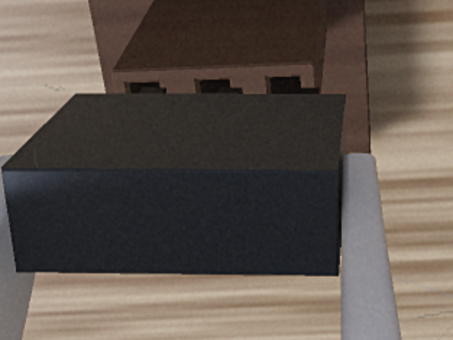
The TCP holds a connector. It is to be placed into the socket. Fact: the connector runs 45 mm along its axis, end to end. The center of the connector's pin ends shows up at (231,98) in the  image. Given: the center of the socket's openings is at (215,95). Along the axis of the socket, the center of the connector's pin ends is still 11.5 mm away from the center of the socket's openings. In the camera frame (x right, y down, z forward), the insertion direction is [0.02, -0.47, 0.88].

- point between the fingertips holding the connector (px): (192,174)
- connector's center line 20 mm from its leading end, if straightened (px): (213,161)
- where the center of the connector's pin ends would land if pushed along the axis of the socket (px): (240,68)
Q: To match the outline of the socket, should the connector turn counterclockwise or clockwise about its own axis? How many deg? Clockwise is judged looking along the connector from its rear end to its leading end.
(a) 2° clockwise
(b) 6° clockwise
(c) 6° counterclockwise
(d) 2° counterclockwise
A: d
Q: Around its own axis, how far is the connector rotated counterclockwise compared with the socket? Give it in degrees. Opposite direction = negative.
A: -2
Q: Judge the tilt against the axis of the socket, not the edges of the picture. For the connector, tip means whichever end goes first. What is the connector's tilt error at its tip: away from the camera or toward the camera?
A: The tip is off by 7° away from the camera.
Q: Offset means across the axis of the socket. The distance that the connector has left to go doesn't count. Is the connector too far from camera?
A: No
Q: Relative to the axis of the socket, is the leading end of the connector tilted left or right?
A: right
